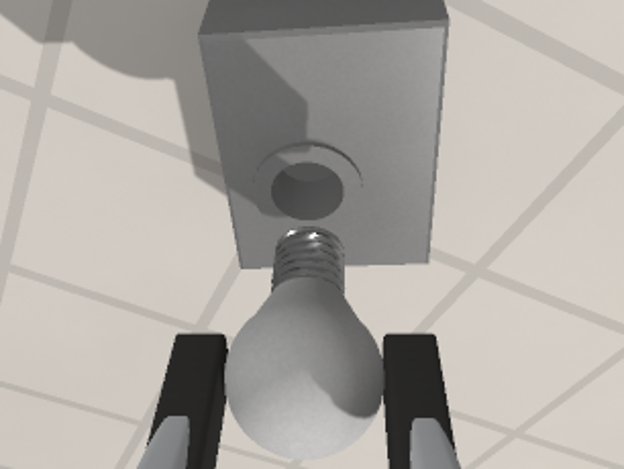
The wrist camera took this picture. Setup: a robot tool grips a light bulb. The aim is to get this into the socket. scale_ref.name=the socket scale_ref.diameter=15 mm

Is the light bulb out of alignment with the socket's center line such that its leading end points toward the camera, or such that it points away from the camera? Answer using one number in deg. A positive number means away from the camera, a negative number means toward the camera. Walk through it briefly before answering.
Leading end at [309, 250]
30 mm back along its center line: [304, 375]
If it were straight, that would be at [305, 371]
The difference has a component of 4.1 px away from the camera
At about 3.67 px/mm, that's 4.1 / 3.67 = 1.1 mm
Its back end leans asin(1.1 / 30) = 2° that way, so its leading end points toward the camera
Final answer: -2

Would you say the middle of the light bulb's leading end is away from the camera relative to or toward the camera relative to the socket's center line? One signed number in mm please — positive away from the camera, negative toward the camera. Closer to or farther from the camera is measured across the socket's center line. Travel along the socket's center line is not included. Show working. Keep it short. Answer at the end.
Leading end at [309, 250], socket at [307, 192]
Gap along the axis ≈ 11.1 mm
Pushed straight in, it lands at [310, 214]
Its miss has a component of 22.0 px away from the camera
Scale that way ≈ 3.8 px/mm
Offset = 22.0 / 3.8 = 5.8 mm
Final answer: 5.8

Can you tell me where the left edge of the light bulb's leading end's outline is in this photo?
[275, 248]

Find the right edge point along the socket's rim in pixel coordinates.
[343, 193]

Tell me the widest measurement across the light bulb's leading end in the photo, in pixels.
67 px

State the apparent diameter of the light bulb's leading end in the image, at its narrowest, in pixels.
48 px

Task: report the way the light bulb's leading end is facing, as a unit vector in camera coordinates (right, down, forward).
[0.06, -0.72, 0.70]

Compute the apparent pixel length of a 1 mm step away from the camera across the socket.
3.9
